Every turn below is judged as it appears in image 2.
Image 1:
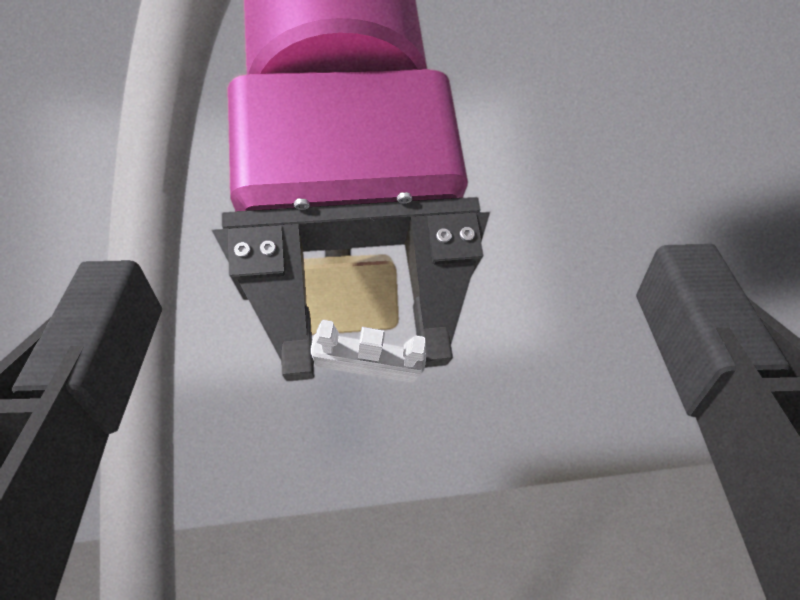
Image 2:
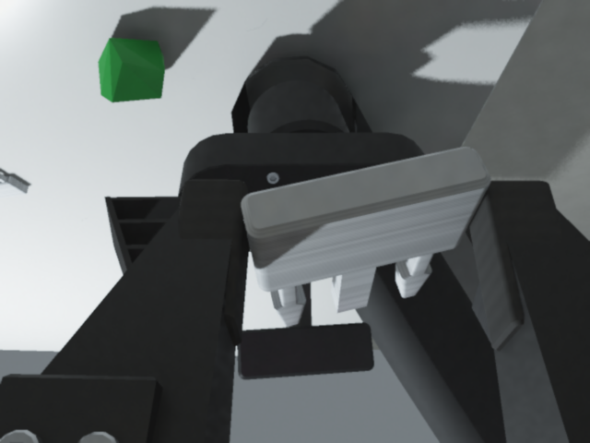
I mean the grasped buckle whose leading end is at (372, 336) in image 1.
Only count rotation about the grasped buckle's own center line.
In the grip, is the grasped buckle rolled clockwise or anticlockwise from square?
Anticlockwise
